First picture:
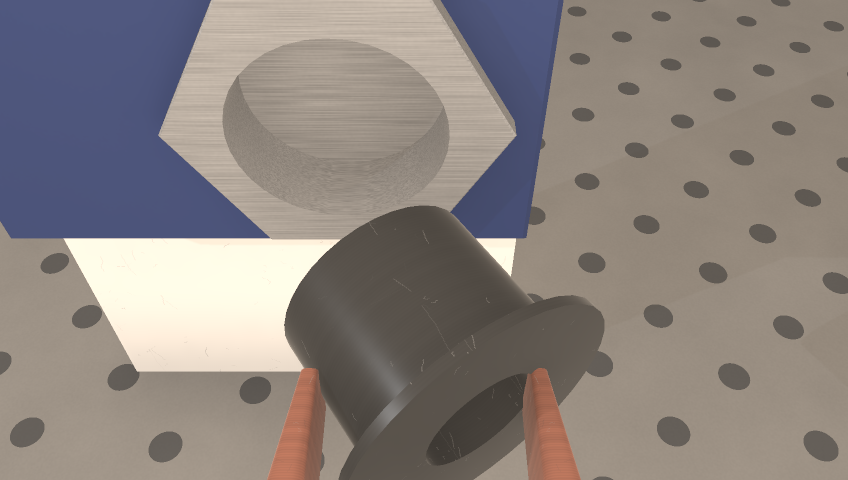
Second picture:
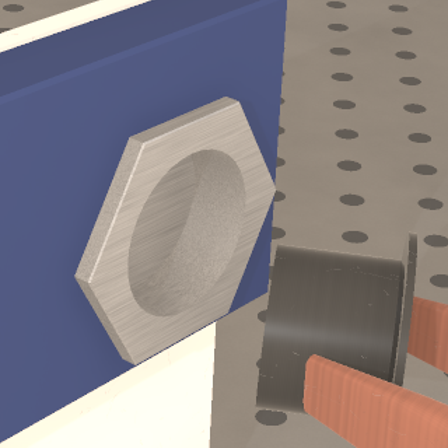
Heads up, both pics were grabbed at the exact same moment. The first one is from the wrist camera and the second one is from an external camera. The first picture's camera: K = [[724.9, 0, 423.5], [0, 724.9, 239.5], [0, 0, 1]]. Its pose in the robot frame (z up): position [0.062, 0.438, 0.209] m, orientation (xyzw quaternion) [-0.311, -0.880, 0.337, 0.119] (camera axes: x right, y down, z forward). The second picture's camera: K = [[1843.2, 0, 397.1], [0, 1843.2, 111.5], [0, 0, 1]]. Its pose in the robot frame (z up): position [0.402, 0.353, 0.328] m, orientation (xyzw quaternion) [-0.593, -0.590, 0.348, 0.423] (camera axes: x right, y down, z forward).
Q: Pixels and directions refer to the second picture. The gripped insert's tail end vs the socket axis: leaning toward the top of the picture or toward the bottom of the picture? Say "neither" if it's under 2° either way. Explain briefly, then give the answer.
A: Leading end at [267, 325]
30 mm back along its center line: [390, 341]
If it were straight, that would be at [366, 371]
The difference has a component of 36.6 px toward the top of the picture
At about 4.24 px/mm, that's 36.6 / 4.24 = 8.6 mm
Its tail end leans asin(8.6 / 30) = 17° that way, so its leading end points toward the bottom of the picture
Answer: up

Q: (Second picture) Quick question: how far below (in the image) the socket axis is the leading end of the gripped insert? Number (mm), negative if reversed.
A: 12.5

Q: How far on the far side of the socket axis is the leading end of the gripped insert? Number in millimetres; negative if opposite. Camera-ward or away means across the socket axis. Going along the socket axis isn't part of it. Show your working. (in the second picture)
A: The second picture: leading end at [267, 325], socket at [188, 233]
The first picture: leading end at [378, 286], socket at [337, 136]
Let g be the gap along the axis, d the offset away from the second picture's camera, and s the offset downward in the second picture
s ≈ 12.5 mm
In the second picture it looks 26.3 mm out along the axis: 0.82 g + 0.57 d - 0.01 s = 26.3
In the first picture it looks 11.3 mm across the axis (right is positive): 0.91 d - 0.42 s = 11.3
Solving: g = 19.6 mm, d = 18.2 mm
Answer: 18.2

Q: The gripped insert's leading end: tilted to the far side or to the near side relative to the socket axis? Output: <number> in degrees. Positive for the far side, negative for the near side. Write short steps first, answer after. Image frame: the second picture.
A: If it were straight, the gripped insert would be seen about 59° from end-on
It's seen about 89° from end-on
Its tail end leans 89 - 59 = 30° to the far side, so its leading end points to the near side
Answer: -30
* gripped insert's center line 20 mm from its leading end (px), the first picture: [437, 363]
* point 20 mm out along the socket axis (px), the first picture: [327, 213]
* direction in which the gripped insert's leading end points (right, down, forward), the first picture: [-0.56, -0.65, 0.52]
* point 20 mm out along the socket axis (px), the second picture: [253, 261]
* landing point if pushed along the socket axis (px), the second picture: [205, 297]
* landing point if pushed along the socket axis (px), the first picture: [382, 213]
